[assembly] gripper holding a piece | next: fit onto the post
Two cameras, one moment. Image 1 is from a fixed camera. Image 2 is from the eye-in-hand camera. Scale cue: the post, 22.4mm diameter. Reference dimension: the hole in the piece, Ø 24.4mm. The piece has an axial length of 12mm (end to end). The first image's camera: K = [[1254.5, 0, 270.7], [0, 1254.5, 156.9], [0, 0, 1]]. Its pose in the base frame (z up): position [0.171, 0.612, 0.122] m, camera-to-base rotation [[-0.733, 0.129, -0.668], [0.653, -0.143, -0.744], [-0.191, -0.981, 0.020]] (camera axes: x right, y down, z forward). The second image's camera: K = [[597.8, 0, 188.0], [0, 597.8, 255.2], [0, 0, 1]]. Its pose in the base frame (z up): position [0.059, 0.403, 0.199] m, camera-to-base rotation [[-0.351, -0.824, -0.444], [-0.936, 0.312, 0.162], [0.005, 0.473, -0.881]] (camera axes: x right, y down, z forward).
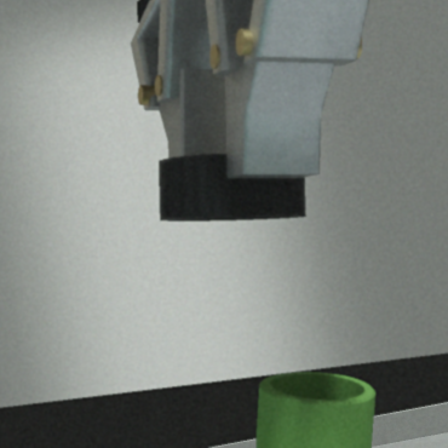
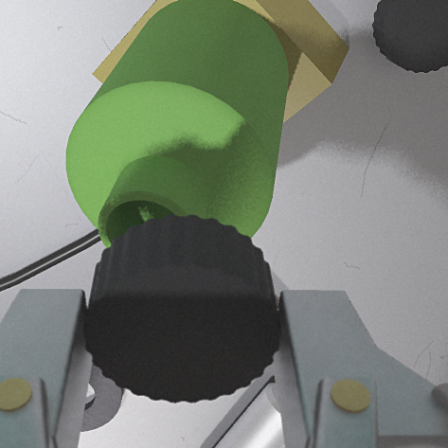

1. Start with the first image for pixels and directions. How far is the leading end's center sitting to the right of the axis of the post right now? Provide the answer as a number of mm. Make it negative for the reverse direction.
-18.6
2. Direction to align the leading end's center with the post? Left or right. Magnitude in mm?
18.6 mm right
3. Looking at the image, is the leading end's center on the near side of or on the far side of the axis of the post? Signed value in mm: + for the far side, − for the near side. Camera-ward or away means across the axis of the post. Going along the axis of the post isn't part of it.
8.0
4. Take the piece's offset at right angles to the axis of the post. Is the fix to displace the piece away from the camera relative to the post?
No
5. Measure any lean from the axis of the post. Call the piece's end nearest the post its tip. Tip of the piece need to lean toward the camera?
No
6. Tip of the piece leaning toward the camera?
Yes
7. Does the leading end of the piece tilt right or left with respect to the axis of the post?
right
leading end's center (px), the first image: [233, 218]
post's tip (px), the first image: [317, 386]
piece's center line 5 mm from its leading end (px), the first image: [232, 193]
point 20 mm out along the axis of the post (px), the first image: [324, 284]
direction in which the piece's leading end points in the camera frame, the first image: [0.03, 1.00, -0.08]
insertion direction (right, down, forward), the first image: [-0.06, 0.99, 0.09]
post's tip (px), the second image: [146, 235]
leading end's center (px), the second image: [182, 288]
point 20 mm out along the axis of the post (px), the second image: [121, 297]
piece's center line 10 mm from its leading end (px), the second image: [182, 332]
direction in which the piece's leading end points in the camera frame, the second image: [0.00, -0.62, 0.79]
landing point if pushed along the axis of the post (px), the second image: [211, 186]
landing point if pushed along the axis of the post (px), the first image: [224, 369]
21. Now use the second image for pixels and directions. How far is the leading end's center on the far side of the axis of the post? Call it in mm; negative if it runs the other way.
-17.7
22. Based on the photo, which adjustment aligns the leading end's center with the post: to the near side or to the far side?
far side
